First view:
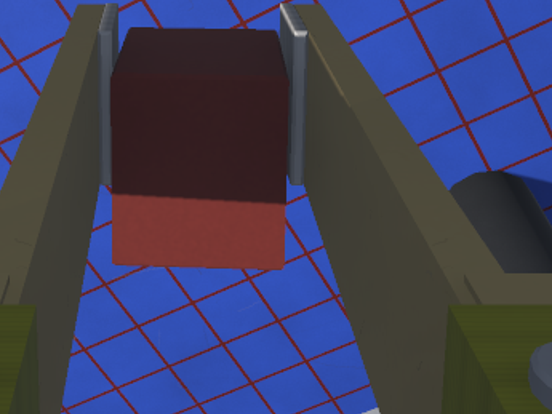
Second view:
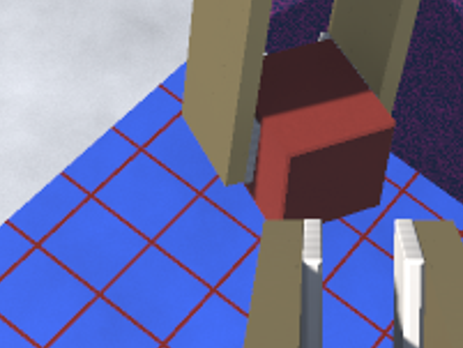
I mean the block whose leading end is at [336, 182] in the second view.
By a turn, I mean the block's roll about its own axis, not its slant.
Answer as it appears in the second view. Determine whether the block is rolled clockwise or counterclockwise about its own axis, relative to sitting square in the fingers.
Counterclockwise
